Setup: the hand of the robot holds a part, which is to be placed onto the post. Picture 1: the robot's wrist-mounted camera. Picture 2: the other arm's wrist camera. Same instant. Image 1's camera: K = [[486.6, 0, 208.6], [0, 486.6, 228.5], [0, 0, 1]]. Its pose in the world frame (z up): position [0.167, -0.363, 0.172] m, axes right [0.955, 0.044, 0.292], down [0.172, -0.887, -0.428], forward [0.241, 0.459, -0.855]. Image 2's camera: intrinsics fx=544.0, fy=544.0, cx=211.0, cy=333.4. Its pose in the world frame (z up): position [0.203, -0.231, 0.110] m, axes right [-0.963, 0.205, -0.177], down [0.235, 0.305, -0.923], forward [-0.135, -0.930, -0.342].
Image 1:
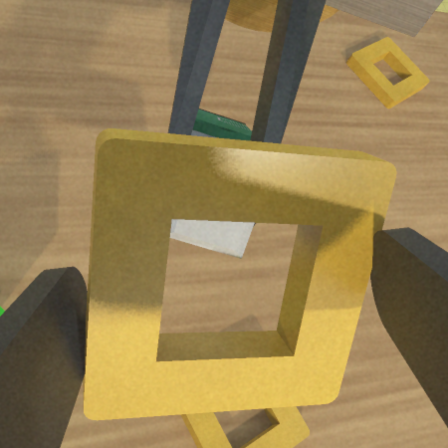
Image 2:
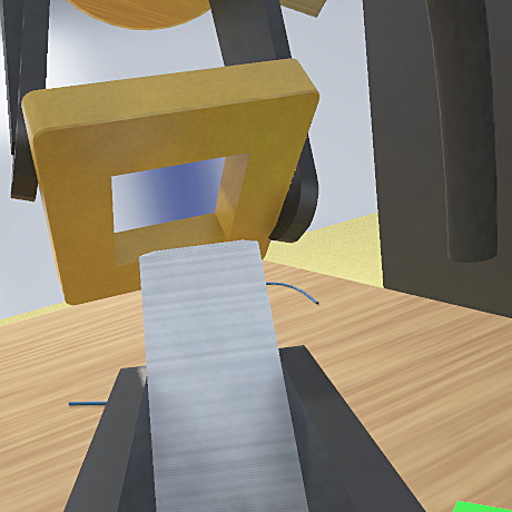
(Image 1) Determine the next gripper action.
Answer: Tilt the part's rear end 12.5° left and 5.6° towards the camera, pivoting on its leading end. Twist it 10.7° clockwise, as seen from its rear end. Shift the part 6.3 mm towards the camera. Then slide it straight on.
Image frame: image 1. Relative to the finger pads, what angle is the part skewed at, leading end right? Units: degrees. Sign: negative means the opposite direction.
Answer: -13.2
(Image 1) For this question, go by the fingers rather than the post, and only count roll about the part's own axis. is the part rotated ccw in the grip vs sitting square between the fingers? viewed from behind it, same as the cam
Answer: no
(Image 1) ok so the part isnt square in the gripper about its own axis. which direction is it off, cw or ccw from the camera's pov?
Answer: cw
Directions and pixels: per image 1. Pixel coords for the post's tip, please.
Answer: (215, 211)
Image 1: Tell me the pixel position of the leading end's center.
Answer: (224, 271)
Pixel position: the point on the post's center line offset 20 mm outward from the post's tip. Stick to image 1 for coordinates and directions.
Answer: (219, 244)
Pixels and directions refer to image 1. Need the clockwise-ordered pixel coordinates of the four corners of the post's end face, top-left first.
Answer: (193, 170), (257, 190), (236, 250), (173, 232)
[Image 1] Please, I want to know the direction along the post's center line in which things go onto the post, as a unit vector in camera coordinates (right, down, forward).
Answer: [-0.02, -0.30, 0.95]
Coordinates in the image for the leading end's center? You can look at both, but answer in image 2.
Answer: (178, 213)
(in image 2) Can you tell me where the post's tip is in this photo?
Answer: (201, 269)
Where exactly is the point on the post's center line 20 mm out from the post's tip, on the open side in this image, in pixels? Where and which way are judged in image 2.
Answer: (189, 174)
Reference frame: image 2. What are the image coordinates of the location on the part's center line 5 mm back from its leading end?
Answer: (169, 193)
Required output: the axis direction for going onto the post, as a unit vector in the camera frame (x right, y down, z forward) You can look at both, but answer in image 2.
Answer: [0.12, 0.89, -0.44]
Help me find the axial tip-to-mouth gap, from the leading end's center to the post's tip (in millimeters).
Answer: 16.2
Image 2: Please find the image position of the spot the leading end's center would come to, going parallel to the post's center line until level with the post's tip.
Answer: (186, 289)
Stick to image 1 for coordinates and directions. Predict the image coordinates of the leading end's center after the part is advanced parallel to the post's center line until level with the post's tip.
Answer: (220, 241)
